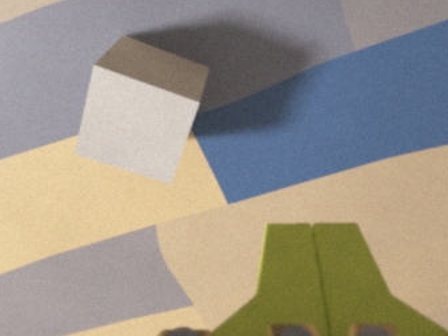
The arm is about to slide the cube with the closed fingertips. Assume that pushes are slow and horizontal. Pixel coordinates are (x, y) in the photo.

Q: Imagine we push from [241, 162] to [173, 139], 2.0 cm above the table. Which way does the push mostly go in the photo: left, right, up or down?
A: left

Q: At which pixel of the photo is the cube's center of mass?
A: [146, 108]

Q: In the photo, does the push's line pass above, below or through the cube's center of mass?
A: Below it

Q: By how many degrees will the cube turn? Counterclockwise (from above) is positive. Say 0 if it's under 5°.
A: -14
